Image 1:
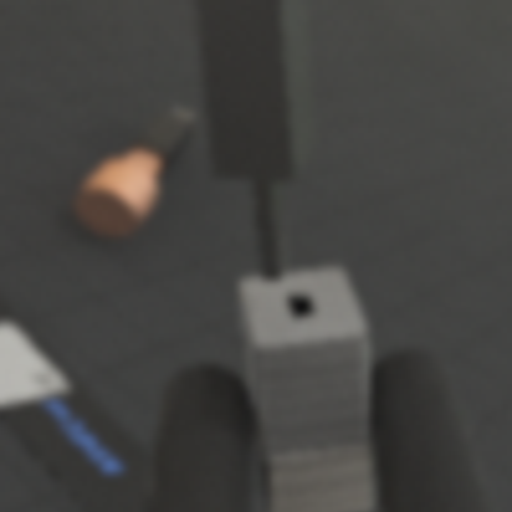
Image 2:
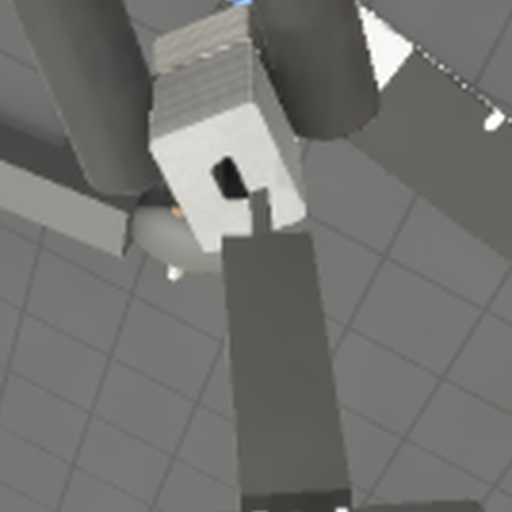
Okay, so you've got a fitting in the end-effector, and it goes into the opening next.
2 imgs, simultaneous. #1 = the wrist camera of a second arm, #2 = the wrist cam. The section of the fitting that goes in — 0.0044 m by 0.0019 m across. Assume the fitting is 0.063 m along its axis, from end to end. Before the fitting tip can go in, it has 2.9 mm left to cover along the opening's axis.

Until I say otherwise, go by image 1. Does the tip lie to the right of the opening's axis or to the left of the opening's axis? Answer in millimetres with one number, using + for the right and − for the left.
-2.4

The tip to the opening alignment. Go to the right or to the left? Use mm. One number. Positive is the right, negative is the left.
2.4

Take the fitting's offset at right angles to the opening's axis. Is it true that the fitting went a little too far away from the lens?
Yes

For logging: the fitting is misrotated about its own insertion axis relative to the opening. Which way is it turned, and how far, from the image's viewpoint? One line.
clockwise 21 degrees

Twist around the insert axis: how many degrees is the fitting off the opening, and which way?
21°, clockwise

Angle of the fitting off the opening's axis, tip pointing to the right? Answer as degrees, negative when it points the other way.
1

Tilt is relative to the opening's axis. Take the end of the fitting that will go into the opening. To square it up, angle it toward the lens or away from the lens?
Away from the lens

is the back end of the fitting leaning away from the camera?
yes

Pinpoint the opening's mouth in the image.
(301, 305)

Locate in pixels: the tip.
(276, 273)

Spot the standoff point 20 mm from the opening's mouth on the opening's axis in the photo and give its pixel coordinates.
(291, 126)

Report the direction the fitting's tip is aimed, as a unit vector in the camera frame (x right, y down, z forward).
[0.05, 0.92, 0.38]

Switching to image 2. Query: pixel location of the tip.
(258, 206)

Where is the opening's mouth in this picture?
(229, 180)

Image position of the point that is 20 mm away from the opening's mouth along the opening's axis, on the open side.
(232, 293)

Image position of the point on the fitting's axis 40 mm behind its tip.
(289, 478)

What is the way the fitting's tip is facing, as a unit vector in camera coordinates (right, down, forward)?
[-0.10, -0.66, 0.74]

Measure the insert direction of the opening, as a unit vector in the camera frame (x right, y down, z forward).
[-0.07, -0.64, 0.76]

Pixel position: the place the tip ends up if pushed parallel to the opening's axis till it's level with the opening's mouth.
(258, 191)

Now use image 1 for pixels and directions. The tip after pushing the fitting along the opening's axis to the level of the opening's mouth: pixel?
(277, 297)
